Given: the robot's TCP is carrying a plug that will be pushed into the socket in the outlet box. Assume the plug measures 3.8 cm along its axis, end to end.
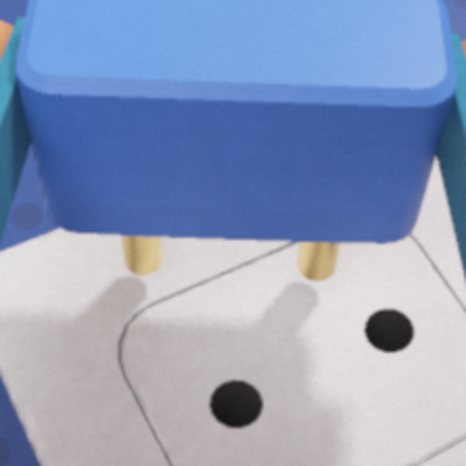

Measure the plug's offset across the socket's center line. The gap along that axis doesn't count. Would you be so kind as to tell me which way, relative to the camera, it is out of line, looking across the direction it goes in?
Away from the camera
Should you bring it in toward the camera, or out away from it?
In toward the camera
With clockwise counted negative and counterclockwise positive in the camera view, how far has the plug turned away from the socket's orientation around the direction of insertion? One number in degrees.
-29°
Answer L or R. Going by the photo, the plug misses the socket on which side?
L
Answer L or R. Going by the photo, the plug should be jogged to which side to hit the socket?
R
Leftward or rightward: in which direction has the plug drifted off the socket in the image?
Leftward
